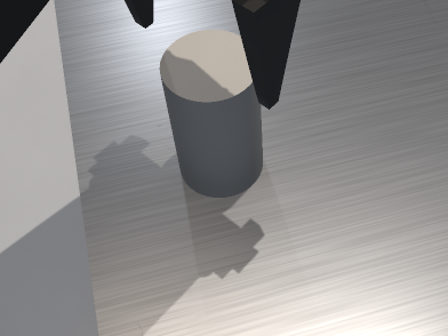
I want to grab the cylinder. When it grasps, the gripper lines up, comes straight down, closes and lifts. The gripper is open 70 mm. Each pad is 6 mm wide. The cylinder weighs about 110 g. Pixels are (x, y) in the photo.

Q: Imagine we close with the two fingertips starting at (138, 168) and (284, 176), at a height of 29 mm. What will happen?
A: It slips out as the fingers close.
